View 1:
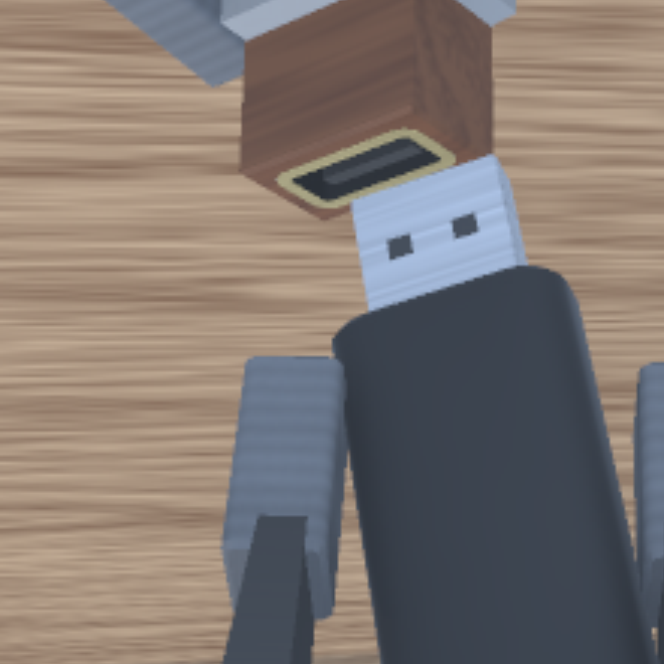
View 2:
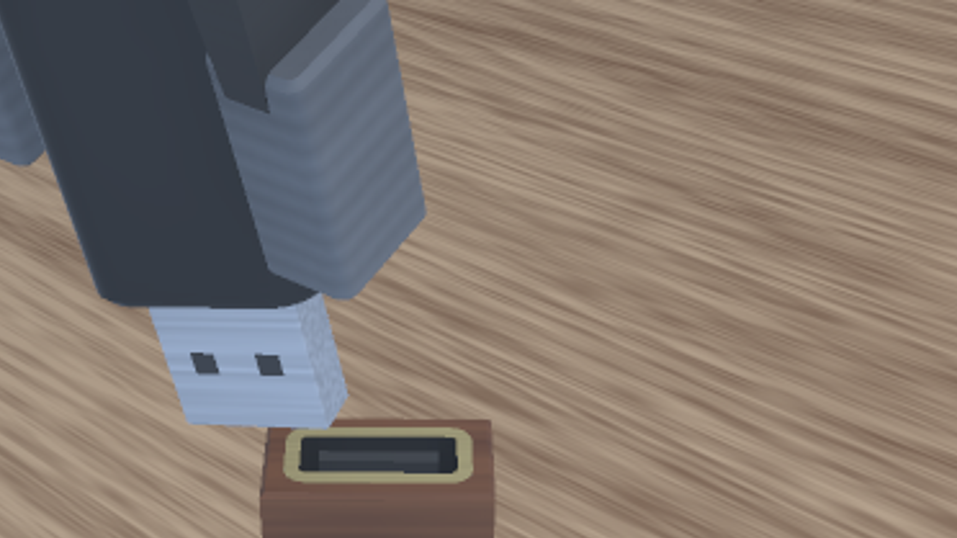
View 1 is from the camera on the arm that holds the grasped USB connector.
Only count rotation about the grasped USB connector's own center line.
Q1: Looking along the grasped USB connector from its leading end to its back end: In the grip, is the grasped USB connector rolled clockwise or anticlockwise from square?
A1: clockwise

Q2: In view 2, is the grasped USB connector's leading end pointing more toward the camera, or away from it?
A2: away

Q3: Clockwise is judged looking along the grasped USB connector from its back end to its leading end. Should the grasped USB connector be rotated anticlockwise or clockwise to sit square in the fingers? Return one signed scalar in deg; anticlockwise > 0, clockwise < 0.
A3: -17.3

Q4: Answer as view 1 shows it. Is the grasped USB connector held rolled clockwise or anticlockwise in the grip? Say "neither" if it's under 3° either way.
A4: anticlockwise

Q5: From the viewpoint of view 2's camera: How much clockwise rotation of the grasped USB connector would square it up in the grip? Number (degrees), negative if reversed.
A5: 17.3
